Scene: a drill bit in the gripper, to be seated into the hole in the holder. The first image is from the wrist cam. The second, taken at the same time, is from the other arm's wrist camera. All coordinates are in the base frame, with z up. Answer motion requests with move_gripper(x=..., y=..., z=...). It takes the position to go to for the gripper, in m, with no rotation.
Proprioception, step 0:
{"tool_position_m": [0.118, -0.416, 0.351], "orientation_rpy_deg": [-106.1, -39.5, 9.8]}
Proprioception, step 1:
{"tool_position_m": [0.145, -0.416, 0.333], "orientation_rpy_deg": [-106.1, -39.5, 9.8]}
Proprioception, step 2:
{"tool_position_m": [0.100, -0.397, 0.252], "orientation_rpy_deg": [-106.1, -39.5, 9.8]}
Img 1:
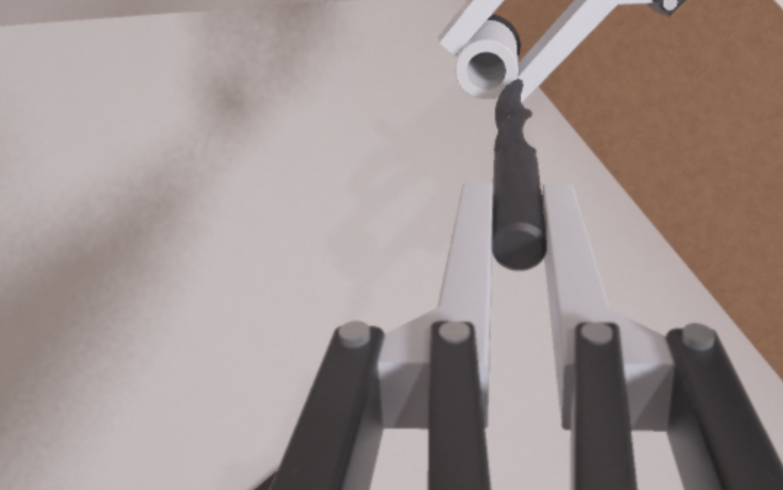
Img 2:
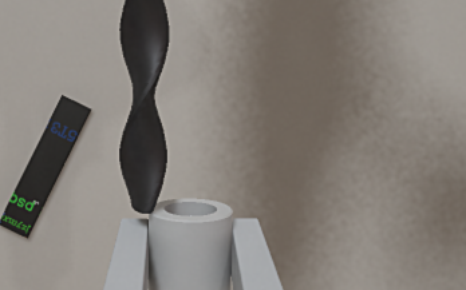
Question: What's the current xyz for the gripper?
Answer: [0.100, -0.397, 0.252]
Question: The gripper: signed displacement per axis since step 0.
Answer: [-0.018, 0.019, -0.099]
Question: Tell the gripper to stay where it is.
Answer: move_gripper(x=0.100, y=-0.397, z=0.252)
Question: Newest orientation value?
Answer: [-106.1, -39.5, 9.8]
